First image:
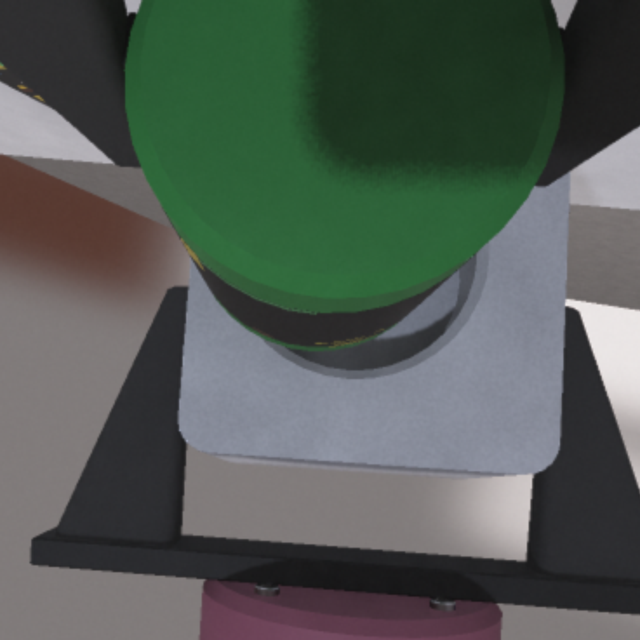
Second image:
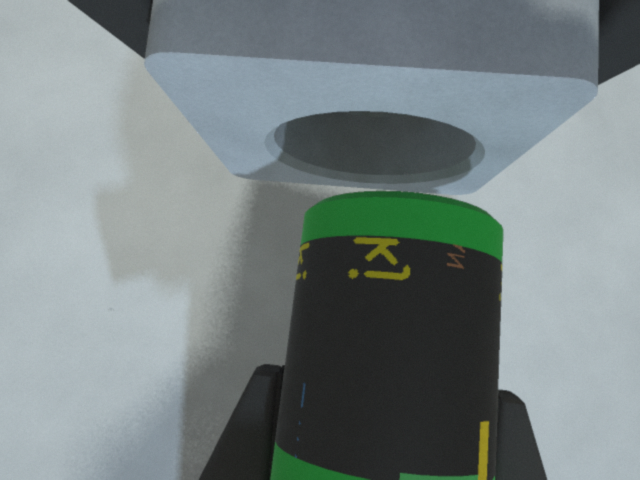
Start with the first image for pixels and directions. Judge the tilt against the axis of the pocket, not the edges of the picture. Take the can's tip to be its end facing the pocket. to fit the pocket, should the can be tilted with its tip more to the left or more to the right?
right

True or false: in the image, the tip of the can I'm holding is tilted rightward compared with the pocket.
False

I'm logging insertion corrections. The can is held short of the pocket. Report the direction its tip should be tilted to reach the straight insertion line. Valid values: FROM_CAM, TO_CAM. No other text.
TO_CAM

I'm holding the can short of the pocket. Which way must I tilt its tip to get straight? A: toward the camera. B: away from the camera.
A

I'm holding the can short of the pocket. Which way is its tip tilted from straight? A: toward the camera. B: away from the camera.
B

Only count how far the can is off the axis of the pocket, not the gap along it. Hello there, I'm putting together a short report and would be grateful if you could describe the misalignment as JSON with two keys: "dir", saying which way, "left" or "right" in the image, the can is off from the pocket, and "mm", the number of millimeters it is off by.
{"dir": "left", "mm": 8}

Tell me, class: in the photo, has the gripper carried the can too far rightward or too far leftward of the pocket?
It has carried it too far leftward.

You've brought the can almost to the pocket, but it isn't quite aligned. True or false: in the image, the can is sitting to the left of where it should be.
True

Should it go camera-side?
No.

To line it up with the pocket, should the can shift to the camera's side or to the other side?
the other side

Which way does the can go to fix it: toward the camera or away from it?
Away from the camera, 1 mm.
